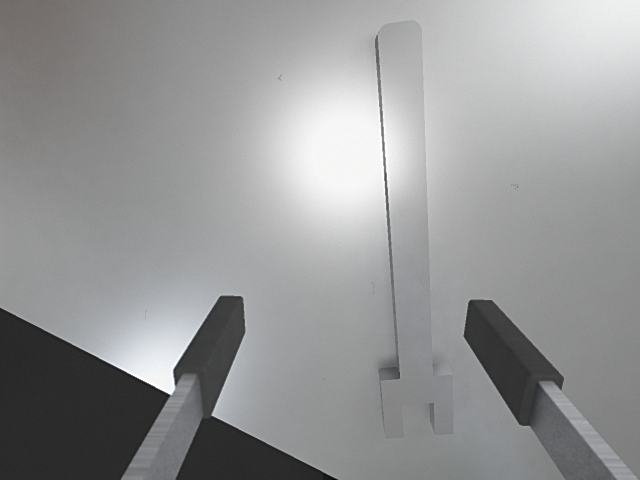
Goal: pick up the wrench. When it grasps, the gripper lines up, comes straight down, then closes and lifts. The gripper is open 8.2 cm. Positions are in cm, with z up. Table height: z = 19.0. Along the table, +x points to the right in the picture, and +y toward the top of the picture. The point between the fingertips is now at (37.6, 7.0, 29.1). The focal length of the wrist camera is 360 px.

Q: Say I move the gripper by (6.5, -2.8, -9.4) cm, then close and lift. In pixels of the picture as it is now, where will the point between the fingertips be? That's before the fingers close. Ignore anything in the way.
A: (446, 282)

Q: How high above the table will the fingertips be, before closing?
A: 0.7 cm

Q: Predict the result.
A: It's held firmly, and lifts cleanly.
